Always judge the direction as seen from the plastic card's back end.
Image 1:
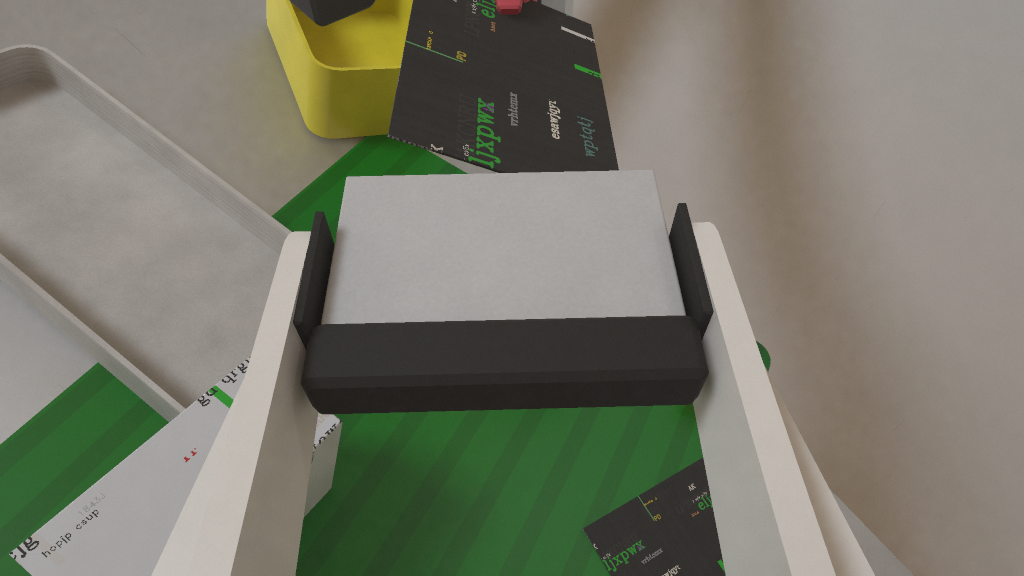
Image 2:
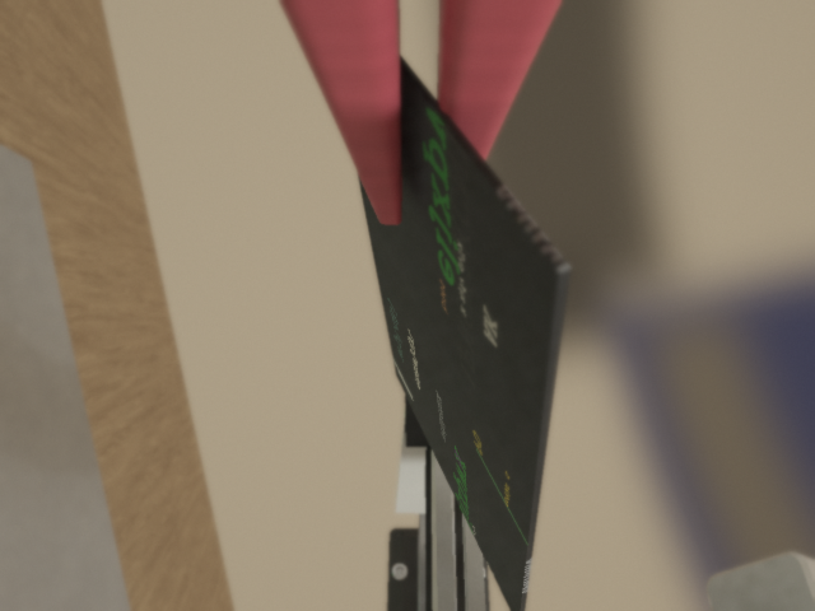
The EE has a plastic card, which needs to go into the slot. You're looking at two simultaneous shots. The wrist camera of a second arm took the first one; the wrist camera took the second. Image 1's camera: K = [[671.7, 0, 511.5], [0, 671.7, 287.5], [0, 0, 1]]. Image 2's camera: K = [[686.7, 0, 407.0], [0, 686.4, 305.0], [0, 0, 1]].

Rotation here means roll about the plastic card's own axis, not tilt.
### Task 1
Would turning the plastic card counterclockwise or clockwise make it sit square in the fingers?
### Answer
Clockwise
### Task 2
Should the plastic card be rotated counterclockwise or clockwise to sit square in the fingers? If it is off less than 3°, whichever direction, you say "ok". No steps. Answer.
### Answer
Clockwise
